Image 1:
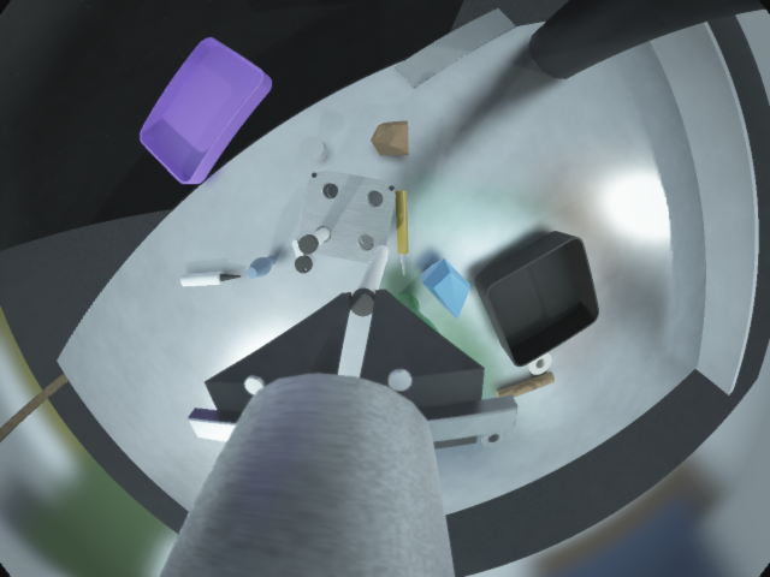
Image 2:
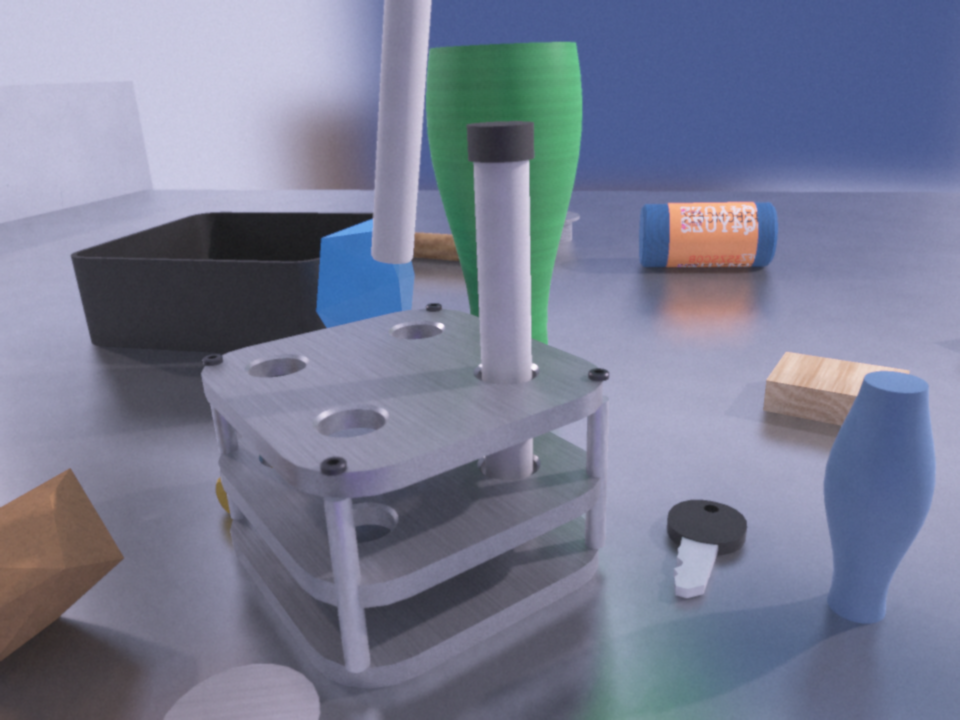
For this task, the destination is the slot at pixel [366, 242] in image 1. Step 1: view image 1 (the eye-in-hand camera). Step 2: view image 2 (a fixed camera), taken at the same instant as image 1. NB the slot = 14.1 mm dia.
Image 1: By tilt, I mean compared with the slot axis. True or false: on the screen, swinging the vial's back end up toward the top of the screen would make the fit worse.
False
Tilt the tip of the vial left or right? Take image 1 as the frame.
Left
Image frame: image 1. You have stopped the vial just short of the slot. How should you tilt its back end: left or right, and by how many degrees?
Right, 6°
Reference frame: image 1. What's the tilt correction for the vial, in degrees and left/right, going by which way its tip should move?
6° left
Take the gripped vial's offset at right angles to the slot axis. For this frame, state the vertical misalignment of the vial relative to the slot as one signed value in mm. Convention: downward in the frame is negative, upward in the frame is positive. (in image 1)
-5.3 mm
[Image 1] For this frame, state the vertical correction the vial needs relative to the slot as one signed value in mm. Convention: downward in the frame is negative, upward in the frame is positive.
+5.3 mm
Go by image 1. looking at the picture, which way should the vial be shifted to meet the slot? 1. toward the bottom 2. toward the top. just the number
2
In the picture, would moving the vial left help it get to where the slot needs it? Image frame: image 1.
Yes
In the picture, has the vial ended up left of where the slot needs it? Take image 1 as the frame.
No
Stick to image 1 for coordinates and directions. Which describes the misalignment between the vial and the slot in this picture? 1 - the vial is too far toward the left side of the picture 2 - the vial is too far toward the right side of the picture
2
